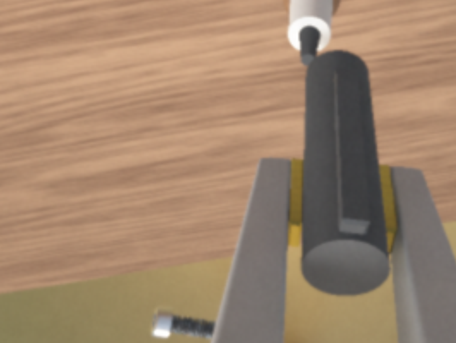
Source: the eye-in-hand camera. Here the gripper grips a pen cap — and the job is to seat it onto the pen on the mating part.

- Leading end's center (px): (337, 75)
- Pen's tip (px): (308, 60)
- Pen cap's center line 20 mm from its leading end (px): (340, 146)
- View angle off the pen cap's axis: 36°
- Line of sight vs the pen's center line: 35°
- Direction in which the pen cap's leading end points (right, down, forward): [0.06, -0.59, 0.81]
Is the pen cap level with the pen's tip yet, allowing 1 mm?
Yes
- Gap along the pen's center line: 0.06 cm
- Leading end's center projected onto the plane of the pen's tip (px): (337, 73)
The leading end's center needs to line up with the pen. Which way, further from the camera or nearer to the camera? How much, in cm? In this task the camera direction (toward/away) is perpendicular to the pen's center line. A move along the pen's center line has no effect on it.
0.28 cm nearer
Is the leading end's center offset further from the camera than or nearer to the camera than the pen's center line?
Further
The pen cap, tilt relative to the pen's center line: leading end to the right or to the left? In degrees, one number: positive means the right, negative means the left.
-1
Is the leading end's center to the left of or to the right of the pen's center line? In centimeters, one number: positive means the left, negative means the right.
-0.55
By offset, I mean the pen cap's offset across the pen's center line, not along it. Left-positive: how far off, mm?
-5.5 mm
